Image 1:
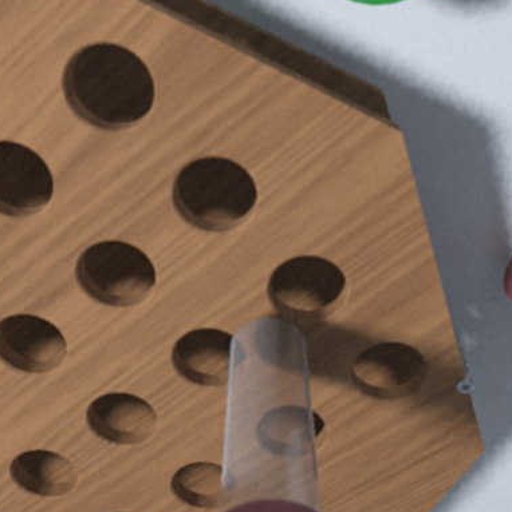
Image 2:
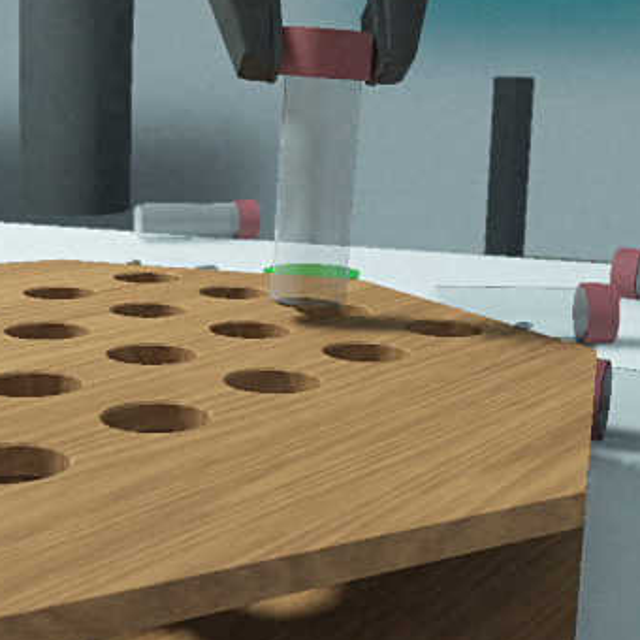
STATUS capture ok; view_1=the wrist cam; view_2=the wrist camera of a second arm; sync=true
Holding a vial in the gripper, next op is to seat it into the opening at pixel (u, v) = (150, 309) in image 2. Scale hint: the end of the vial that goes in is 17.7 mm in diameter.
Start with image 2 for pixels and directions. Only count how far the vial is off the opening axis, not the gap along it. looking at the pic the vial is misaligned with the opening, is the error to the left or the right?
to the right
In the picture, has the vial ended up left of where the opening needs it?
No
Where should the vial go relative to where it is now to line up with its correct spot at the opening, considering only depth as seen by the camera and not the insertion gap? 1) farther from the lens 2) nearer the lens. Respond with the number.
1
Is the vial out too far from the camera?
No
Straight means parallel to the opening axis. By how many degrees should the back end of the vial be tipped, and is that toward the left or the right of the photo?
2°, toward the left.
